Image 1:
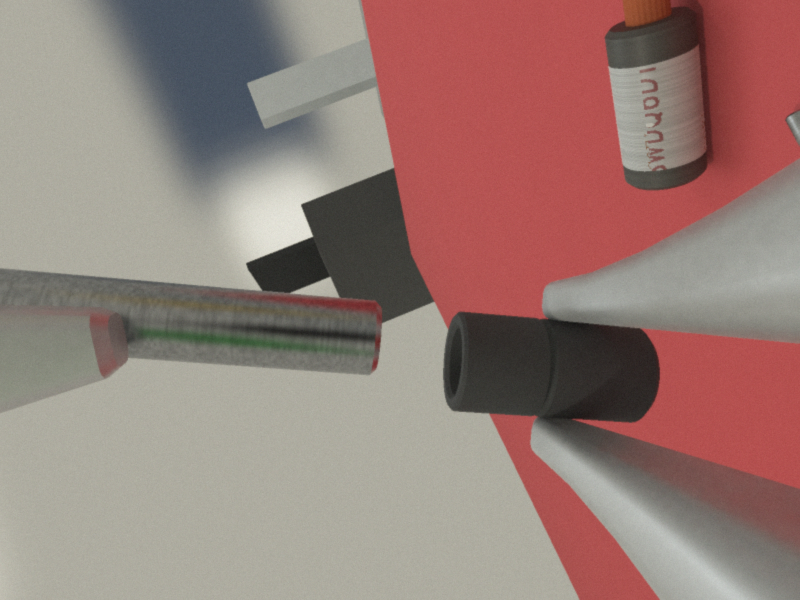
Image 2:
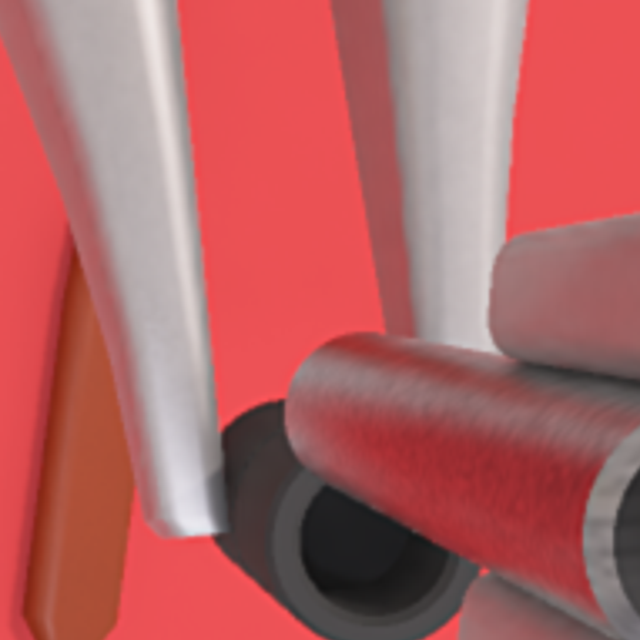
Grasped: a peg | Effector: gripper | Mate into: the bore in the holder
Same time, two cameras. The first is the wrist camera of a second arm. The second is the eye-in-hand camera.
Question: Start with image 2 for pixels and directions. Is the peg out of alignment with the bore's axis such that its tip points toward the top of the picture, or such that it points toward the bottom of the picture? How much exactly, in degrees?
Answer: 0°

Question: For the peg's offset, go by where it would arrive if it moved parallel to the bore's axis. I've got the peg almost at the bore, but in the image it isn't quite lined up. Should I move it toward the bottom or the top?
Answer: bottom

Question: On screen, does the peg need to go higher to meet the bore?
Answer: No
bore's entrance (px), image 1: [453, 360]
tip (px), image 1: [377, 338]
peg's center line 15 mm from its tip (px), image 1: [234, 326]
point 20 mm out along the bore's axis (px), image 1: [287, 348]
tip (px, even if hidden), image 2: [362, 411]
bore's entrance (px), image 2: [377, 542]
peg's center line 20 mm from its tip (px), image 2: [482, 453]
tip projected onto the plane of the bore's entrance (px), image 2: [317, 395]
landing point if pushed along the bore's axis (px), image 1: [471, 345]

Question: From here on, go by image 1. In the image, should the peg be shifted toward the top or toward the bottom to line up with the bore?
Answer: Toward the bottom

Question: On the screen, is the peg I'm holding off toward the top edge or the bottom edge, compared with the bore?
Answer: top
